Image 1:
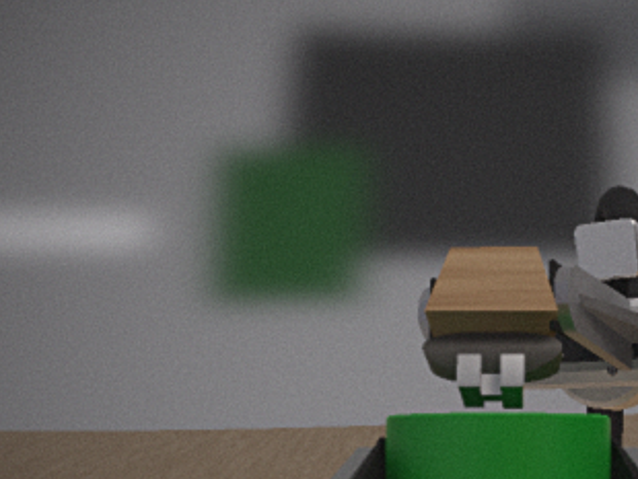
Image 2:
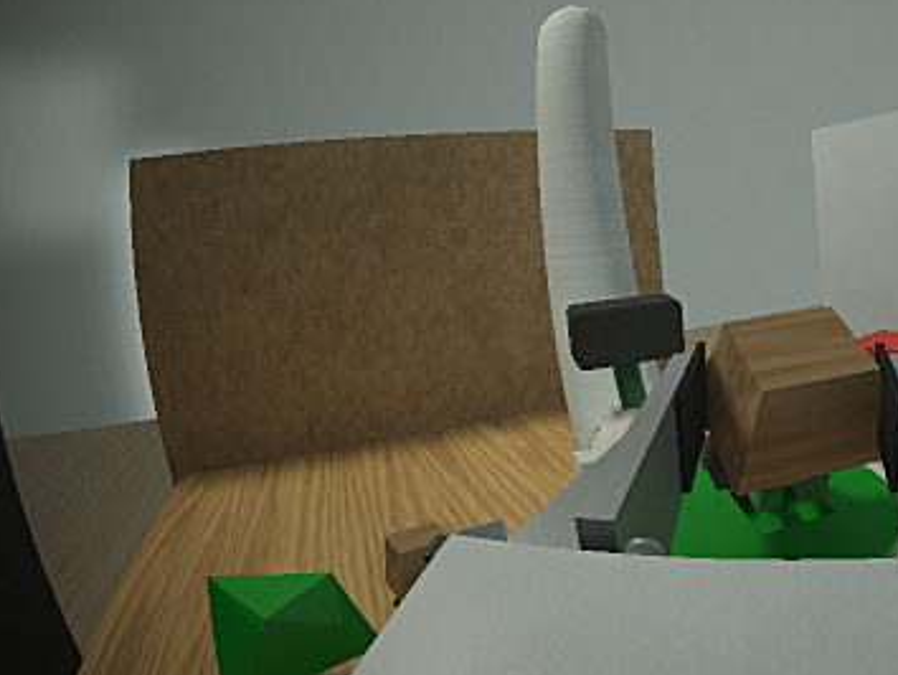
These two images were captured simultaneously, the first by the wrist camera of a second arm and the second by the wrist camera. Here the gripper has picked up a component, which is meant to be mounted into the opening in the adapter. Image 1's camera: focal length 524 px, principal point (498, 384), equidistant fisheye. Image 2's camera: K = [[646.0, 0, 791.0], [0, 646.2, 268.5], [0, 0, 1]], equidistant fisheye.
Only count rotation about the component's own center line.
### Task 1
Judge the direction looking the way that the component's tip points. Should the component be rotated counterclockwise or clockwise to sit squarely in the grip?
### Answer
clockwise

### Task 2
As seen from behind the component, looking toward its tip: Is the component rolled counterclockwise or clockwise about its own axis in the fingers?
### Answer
counterclockwise
